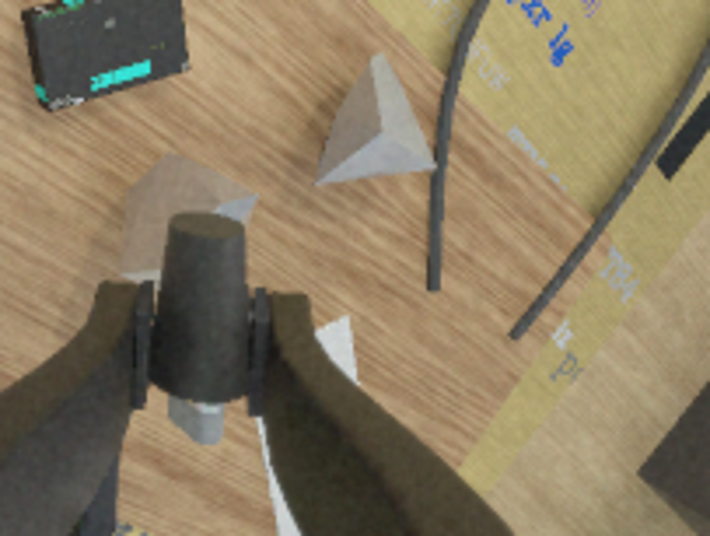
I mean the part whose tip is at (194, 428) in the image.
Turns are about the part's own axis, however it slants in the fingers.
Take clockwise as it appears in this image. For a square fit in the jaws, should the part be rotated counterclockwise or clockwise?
Clockwise
